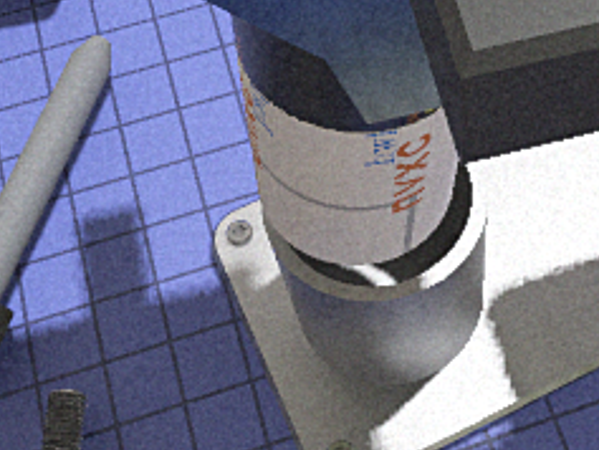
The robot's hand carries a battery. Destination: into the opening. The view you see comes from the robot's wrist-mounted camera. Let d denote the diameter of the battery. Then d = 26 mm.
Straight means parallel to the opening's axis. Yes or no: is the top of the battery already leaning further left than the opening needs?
no
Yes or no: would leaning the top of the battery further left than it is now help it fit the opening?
yes
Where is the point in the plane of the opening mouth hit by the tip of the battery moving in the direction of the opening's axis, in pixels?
(357, 187)
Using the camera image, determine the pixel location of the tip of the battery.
(355, 175)
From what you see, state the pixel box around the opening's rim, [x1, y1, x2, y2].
[276, 111, 472, 286]
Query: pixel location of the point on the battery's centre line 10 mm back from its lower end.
(356, 138)
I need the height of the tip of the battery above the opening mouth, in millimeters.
3.3
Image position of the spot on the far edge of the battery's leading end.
(342, 93)
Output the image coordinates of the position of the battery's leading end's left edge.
(257, 188)
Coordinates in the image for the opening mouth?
(374, 194)
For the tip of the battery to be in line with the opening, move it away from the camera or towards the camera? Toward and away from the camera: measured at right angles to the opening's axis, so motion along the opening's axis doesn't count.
towards
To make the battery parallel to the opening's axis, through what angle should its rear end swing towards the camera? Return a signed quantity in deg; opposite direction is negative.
-2
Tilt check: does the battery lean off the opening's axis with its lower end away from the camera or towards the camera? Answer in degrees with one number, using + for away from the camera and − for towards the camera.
2
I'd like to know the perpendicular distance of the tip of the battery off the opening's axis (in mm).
2.6
